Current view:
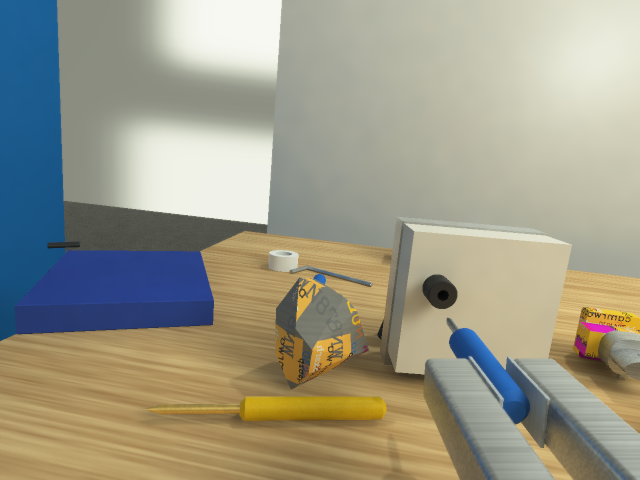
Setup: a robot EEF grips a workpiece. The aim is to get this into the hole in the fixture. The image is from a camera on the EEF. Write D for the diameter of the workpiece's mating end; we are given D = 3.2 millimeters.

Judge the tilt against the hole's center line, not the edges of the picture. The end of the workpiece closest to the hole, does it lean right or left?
It leans right.
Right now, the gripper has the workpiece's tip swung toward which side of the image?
Right
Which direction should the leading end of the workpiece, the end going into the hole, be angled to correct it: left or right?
left
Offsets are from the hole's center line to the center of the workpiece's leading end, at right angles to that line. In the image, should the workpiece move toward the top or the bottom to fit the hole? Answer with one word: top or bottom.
top
